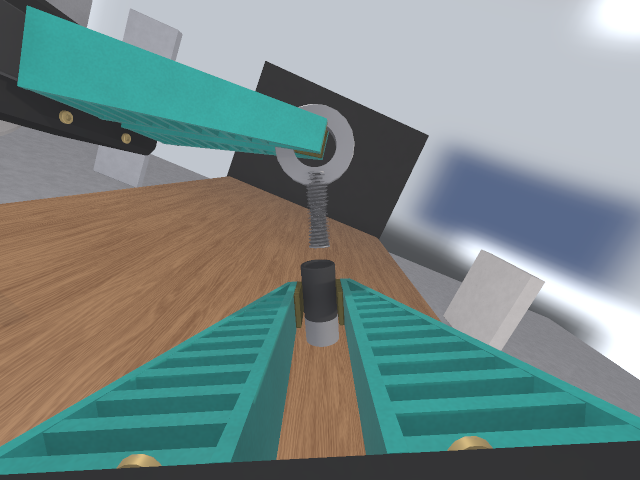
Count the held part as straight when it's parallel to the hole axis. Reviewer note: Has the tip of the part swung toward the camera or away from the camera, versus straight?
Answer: The tip has swung 7° toward the camera.
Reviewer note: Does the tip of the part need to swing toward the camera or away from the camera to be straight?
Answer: The tip needs to swing 7° away from the camera.
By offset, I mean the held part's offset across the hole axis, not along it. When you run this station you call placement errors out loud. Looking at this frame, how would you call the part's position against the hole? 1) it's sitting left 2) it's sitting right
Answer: 2
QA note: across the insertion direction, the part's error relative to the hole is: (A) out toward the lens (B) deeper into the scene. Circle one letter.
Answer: B
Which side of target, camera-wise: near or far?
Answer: Far.
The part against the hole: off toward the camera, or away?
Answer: away
